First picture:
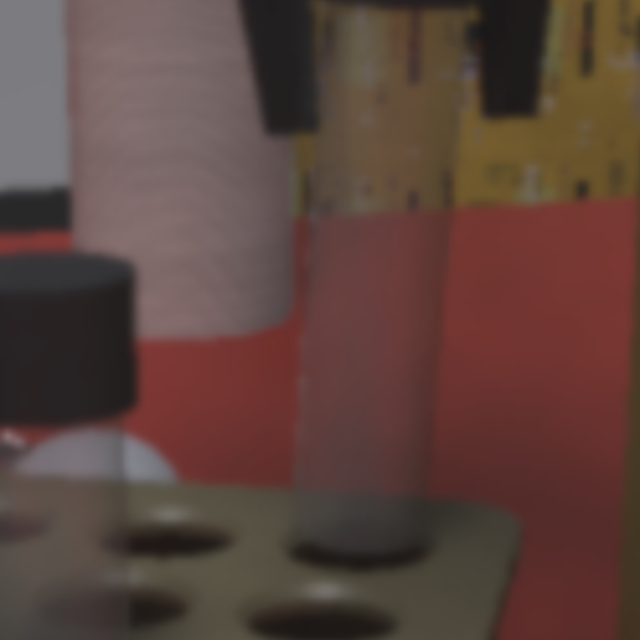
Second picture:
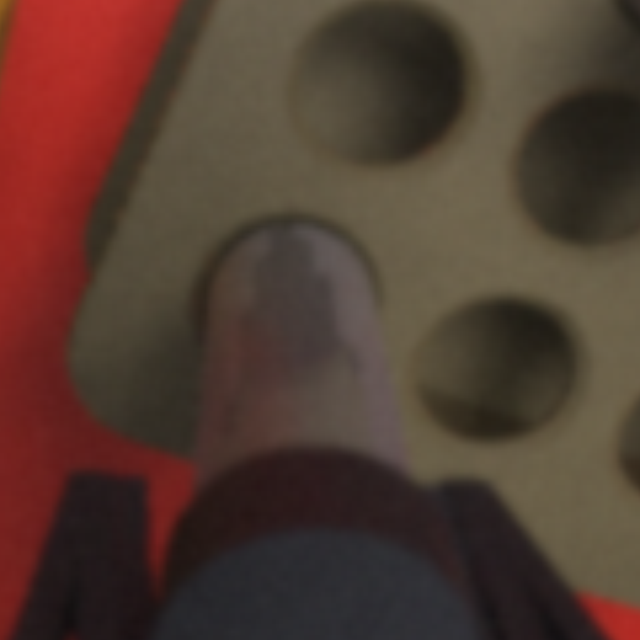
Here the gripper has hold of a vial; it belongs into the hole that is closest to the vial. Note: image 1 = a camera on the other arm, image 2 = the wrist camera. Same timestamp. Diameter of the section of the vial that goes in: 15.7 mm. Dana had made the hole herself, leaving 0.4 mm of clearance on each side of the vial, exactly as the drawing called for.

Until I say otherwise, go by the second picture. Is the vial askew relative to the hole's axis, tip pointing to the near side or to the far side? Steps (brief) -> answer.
If it were straight, the vial would be seen about 22° from end-on
It's seen about 17° from end-on
Its tail end leans 22 - 17 = 5° to the near side, so its tip points to the far side
So: Far side
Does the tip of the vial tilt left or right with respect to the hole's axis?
Right
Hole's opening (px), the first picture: [357, 544]
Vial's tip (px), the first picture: [357, 534]
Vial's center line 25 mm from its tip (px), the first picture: [372, 333]
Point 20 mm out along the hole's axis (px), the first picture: [359, 382]
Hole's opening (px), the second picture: [286, 302]
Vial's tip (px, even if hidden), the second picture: [290, 299]
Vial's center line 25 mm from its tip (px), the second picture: [296, 383]
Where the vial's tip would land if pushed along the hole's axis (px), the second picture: [289, 293]
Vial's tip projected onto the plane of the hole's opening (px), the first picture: [357, 547]
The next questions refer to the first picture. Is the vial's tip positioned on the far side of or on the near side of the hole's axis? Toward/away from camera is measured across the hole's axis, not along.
Near side
